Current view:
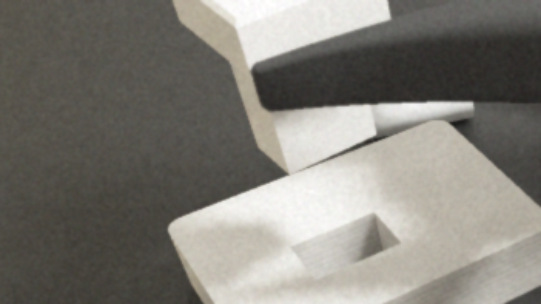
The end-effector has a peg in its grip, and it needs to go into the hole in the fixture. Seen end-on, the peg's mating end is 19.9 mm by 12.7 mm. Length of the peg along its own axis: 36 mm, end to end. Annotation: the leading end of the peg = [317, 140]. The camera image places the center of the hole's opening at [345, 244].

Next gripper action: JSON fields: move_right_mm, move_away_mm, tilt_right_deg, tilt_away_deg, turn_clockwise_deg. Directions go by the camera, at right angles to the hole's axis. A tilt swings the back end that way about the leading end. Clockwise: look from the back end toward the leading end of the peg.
{"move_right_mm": 0.1, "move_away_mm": 0.1, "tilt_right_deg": 0, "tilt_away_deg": 0, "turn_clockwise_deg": 6}
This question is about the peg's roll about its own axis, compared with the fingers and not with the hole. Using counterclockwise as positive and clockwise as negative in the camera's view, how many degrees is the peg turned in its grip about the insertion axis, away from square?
+18°
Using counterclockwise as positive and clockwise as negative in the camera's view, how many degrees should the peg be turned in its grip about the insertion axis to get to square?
-18°
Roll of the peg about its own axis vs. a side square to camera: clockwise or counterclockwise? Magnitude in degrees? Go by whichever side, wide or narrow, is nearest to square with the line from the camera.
22° counterclockwise
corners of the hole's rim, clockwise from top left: [289, 246], [374, 211], [401, 242], [315, 280]
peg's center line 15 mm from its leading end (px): [299, 73]
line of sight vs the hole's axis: 52°
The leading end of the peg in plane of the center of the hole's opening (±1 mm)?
no
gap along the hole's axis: 27 mm
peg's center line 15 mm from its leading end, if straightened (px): [299, 73]
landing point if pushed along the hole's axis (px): [345, 245]
